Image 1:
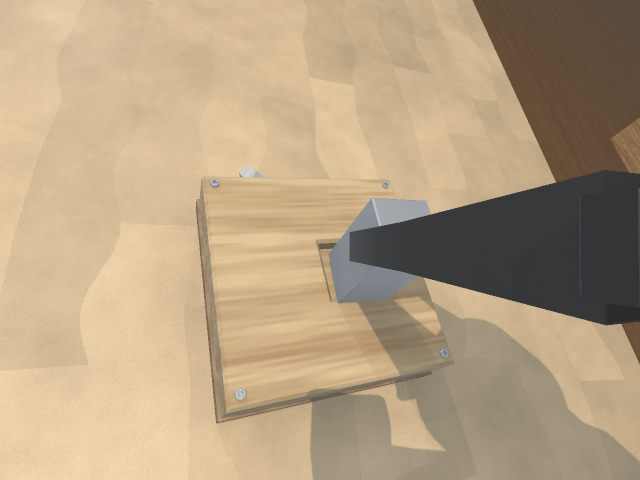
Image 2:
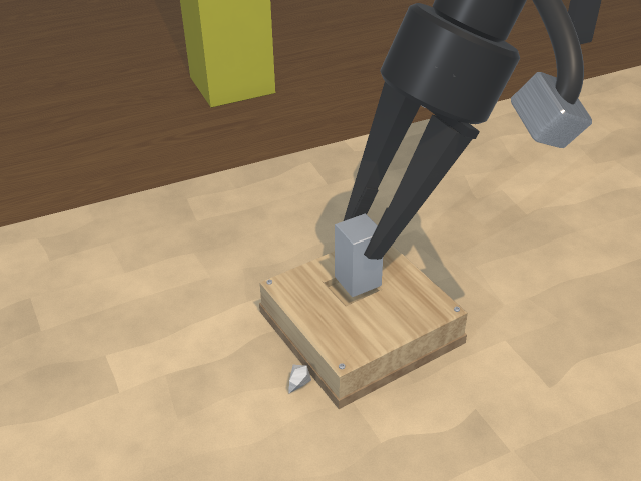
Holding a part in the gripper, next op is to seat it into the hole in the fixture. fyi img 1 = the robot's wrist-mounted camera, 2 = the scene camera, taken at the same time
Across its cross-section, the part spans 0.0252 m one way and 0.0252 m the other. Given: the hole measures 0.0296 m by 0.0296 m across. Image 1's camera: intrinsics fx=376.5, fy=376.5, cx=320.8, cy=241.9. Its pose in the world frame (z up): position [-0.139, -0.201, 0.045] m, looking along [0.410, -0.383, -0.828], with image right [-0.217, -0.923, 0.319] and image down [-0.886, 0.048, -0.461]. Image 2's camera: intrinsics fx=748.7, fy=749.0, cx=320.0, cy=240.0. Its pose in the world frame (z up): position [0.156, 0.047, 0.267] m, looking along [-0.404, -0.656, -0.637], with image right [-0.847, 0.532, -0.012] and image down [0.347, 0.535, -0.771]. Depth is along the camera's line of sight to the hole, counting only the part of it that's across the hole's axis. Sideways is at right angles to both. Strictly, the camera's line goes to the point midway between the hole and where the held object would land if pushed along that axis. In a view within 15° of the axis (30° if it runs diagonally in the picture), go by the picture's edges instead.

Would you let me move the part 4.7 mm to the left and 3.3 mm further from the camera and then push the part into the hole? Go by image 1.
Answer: No. Turn the part 3° anticlockwise, as seen from its back end. Then make that move, and slide it straight in.
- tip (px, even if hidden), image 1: (356, 277)
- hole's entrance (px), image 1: (353, 267)
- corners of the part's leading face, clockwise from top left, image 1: (329, 255), (372, 255), (383, 299), (338, 302)
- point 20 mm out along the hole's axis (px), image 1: (370, 249)
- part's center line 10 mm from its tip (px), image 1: (364, 269)
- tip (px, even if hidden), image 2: (357, 281)
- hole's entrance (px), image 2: (351, 284)
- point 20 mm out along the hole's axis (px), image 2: (351, 264)
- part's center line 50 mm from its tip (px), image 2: (359, 229)
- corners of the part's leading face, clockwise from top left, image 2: (335, 277), (363, 266), (380, 285), (352, 296)
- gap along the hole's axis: 0.2 mm
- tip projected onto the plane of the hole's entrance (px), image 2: (357, 281)
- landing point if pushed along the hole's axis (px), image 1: (355, 277)
